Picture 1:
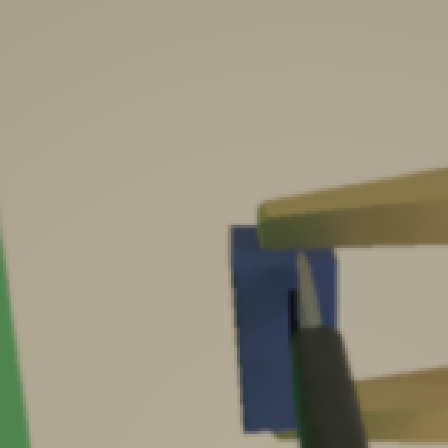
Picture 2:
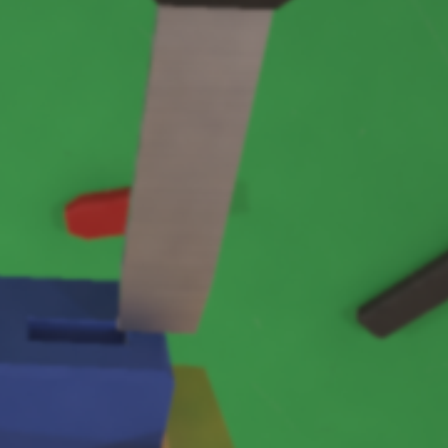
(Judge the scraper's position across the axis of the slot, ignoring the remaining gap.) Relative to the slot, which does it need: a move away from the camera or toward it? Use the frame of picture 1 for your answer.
away

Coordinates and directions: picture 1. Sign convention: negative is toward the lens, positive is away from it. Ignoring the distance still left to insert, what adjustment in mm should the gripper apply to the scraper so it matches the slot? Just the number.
9

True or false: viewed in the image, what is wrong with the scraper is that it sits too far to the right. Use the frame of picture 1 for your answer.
True
